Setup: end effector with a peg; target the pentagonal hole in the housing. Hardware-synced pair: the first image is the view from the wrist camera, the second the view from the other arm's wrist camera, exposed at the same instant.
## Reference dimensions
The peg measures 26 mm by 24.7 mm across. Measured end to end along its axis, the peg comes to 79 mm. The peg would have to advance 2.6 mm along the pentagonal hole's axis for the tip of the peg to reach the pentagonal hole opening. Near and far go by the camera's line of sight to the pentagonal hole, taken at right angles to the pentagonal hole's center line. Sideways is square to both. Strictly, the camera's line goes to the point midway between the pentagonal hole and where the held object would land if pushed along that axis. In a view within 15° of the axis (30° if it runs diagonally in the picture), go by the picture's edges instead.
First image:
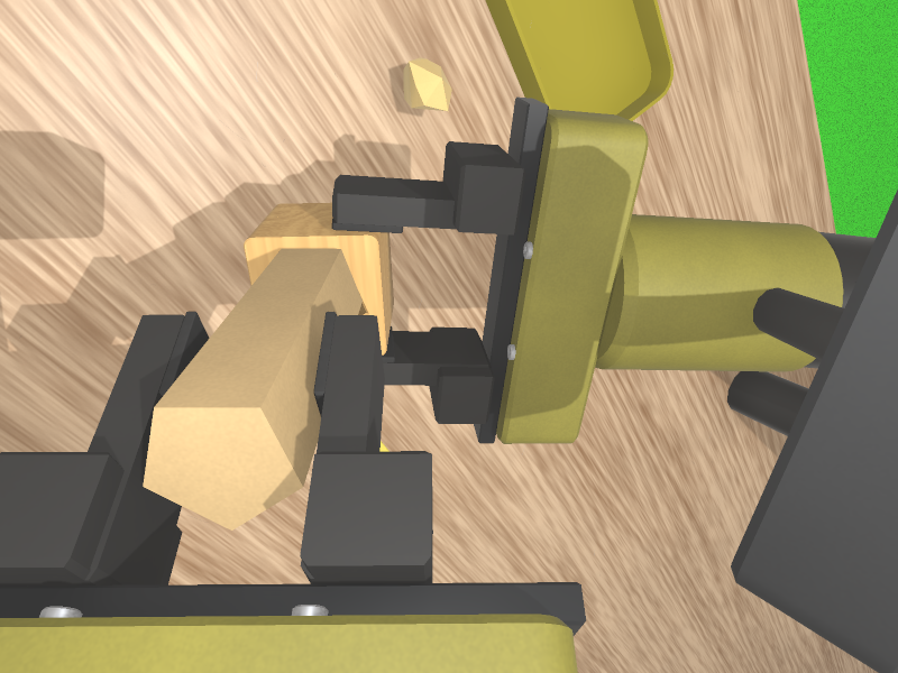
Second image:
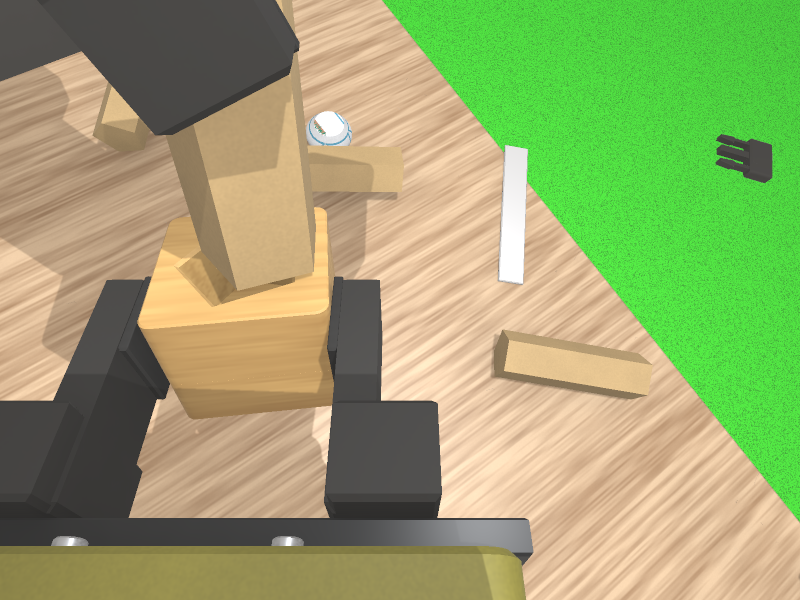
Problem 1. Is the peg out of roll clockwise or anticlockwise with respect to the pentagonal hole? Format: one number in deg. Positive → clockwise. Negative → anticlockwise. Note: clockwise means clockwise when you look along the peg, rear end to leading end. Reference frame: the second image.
+2
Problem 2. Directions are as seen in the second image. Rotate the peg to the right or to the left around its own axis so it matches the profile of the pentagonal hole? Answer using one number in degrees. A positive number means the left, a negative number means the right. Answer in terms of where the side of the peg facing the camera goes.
-2
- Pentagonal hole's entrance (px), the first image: (318, 301)
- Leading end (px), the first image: (315, 286)
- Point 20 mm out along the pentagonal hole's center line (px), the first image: (304, 333)
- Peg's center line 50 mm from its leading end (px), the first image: (267, 376)
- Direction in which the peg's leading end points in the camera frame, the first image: [-0.01, -0.44, 0.90]
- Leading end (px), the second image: (264, 249)
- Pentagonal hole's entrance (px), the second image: (241, 259)
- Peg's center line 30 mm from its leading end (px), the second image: (239, 121)
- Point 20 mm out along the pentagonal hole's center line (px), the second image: (218, 183)
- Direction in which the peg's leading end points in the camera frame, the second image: [-0.03, 0.71, 0.71]
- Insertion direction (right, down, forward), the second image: [0.01, 0.70, 0.71]
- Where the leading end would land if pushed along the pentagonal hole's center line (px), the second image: (267, 258)
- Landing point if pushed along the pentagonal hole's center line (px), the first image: (316, 282)
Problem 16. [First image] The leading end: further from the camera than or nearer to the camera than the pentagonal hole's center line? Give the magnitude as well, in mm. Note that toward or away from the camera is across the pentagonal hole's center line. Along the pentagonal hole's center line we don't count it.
Nearer, 5.1 mm
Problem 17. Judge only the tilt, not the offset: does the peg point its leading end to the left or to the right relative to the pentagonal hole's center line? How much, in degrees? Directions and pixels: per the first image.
Right, 1°
